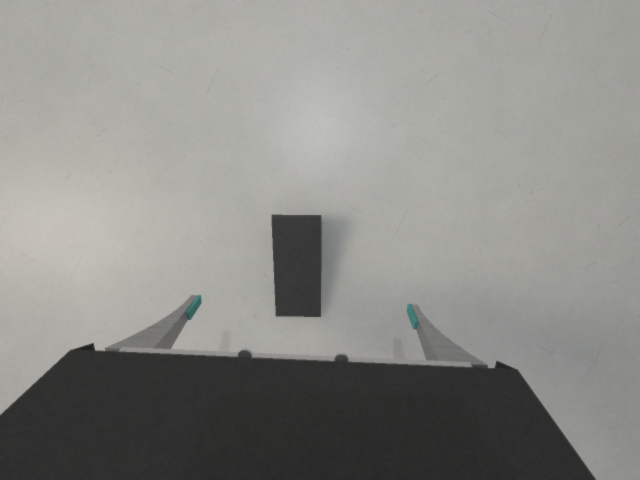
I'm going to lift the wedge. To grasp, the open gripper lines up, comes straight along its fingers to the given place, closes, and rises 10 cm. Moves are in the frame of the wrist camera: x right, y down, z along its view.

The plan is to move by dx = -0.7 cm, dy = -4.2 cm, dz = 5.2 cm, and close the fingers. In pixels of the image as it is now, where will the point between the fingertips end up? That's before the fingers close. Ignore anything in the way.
(297, 224)

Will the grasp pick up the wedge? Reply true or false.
true
